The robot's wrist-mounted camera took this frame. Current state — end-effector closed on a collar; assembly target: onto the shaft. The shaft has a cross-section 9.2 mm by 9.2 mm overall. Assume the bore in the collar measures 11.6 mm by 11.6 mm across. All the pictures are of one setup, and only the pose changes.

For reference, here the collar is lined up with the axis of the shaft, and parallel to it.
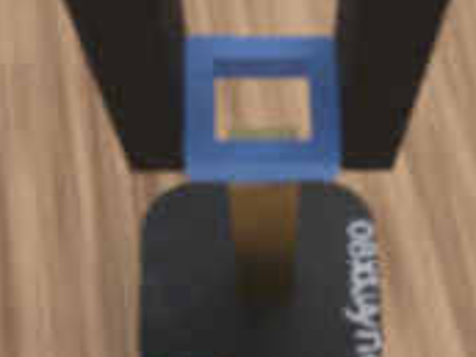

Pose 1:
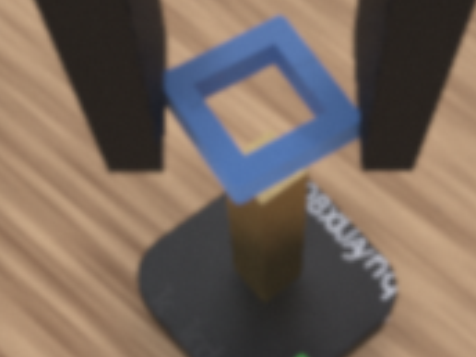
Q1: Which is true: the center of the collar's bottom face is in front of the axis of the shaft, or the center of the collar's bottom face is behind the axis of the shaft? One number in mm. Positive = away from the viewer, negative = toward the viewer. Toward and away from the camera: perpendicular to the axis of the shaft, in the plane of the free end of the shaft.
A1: -8
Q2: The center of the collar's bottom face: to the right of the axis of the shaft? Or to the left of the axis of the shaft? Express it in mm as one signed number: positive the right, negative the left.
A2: -1
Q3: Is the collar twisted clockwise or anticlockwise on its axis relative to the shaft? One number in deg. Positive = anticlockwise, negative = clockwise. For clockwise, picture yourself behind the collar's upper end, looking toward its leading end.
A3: -7
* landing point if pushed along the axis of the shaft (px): (262, 212)
